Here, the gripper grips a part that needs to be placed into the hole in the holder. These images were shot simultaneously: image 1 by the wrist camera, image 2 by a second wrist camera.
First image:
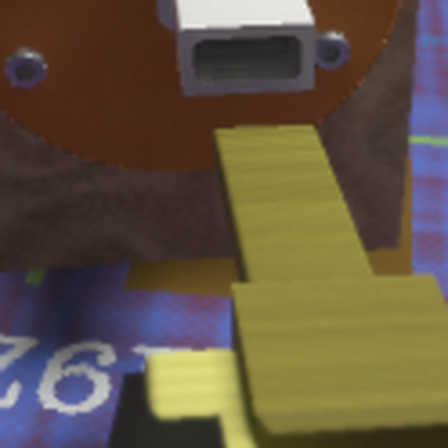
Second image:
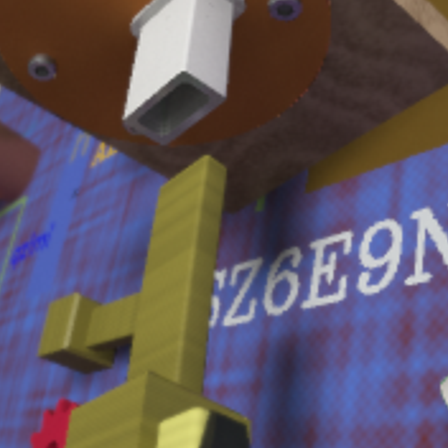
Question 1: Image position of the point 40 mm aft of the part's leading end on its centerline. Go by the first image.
[329, 364]
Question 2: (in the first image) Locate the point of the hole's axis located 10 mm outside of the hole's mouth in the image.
[257, 99]
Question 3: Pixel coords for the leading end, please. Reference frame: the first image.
[263, 145]
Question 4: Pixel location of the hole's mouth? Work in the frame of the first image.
[248, 59]
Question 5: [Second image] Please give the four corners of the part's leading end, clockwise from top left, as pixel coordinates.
[157, 189], [206, 153], [229, 170], [180, 203]
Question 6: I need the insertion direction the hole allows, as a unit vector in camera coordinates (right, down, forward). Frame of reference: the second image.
[-0.03, -0.86, 0.52]
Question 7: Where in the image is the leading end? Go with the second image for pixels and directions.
[192, 179]
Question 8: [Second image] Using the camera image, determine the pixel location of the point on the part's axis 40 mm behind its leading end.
[159, 420]
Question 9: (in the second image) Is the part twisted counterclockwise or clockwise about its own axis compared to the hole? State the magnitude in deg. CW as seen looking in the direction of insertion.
Clockwise, 1°
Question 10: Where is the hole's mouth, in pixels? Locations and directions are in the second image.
[173, 110]
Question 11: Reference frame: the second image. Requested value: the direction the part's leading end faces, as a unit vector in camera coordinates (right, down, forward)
[0.00, -0.82, 0.58]
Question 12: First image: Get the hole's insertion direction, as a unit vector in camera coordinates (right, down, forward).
[0.02, -0.71, 0.71]
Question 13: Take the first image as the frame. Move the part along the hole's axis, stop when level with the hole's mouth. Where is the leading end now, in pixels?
[252, 95]
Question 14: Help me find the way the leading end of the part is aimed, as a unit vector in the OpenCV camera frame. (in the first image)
[0.00, -0.65, 0.76]
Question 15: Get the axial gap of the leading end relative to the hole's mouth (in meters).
0.012 m
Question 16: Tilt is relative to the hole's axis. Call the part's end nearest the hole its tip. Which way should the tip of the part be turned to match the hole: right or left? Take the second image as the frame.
Left
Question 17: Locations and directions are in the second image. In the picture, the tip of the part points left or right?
right
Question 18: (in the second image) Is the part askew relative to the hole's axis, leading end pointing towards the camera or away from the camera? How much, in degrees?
Away, 4°
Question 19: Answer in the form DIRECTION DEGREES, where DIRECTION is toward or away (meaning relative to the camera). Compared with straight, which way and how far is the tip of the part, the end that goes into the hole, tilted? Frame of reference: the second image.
away 4
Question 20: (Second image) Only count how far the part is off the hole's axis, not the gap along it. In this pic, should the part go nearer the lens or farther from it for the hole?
Nearer
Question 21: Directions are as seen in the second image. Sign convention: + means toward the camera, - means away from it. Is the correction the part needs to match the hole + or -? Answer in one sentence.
The correction is +.
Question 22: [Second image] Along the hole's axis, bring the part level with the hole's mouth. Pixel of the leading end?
[198, 123]
